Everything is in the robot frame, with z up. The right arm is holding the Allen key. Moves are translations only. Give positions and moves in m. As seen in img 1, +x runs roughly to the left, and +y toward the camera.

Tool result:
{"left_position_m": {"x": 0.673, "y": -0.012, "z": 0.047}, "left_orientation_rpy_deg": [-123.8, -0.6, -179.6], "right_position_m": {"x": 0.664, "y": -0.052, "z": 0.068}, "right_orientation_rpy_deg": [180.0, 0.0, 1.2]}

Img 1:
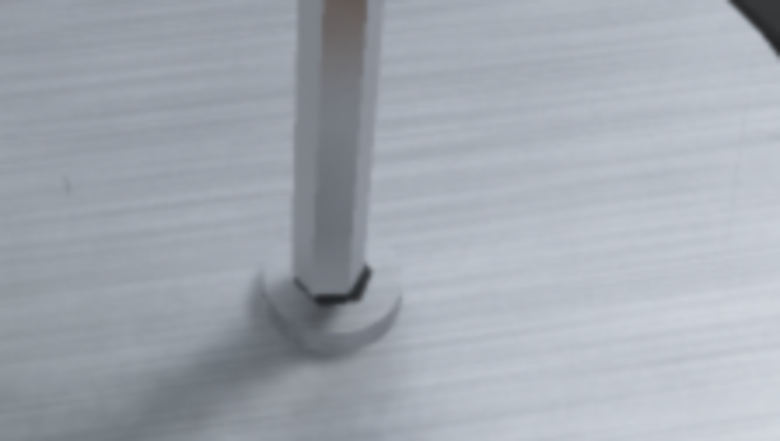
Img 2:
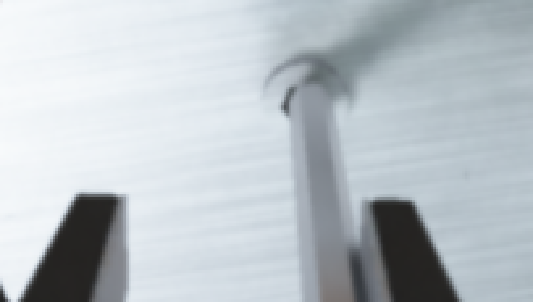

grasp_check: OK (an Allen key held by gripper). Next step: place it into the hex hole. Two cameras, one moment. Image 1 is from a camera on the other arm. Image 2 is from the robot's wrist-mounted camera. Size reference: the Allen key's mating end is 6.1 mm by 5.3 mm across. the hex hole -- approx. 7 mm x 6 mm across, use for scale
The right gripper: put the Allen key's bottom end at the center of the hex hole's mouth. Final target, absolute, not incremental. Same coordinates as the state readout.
{"x": 0.663, "y": -0.054, "z": 0.065}
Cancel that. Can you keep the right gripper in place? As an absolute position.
{"x": 0.664, "y": -0.052, "z": 0.068}
